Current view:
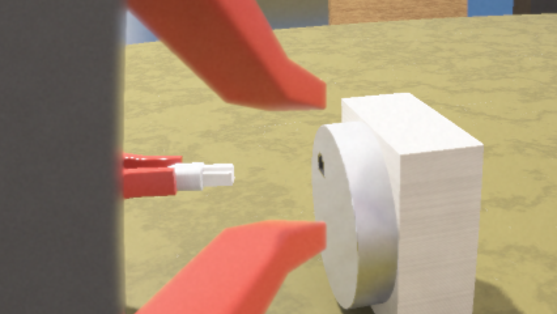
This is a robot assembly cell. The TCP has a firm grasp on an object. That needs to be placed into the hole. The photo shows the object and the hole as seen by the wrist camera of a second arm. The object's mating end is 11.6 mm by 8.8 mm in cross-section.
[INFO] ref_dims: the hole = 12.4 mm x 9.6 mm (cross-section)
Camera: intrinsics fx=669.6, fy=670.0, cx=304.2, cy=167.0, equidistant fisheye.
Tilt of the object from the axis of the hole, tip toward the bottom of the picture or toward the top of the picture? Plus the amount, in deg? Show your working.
Tip at [233, 175]
20 mm back along its center line: [193, 176]
If it were straight, that would be at [193, 180]
The difference has a component of 3.6 px toward the top of the picture
At about 1.99 px/mm, that's 3.6 / 1.99 = 1.8 mm
Its back end leans asin(1.8 / 20) = 5° that way, so its tip points toward the bottom of the picture
Final answer: Down, 5 degrees

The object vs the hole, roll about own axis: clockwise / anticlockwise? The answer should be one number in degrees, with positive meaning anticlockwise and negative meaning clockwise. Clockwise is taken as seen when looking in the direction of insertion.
4
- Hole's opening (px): [321, 165]
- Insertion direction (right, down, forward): [0.98, -0.11, 0.18]
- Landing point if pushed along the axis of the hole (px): [322, 165]
